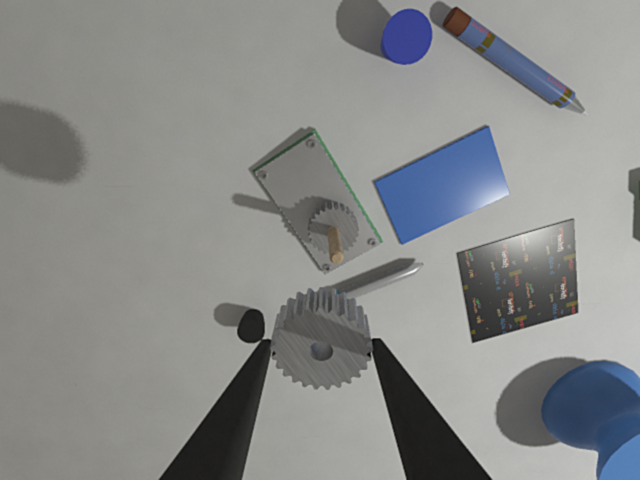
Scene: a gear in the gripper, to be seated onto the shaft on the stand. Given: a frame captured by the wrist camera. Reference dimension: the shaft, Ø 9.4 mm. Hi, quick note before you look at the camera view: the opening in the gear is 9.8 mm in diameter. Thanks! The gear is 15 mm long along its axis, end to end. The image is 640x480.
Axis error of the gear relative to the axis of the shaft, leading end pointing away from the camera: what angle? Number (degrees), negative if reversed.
-1.1

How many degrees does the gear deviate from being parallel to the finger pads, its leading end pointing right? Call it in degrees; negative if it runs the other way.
+2.2

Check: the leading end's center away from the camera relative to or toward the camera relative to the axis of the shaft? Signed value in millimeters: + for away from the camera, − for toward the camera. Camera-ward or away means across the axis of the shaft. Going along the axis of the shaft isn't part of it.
-7.6

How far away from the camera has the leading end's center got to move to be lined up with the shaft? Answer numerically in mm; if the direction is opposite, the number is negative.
+7.6
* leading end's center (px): [322, 327]
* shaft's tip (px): [336, 258]
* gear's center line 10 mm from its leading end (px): [321, 342]
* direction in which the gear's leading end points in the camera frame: [0.04, -0.38, 0.92]
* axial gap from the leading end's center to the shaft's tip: 84.6 mm
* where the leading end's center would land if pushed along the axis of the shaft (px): [320, 249]
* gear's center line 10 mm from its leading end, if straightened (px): [322, 342]
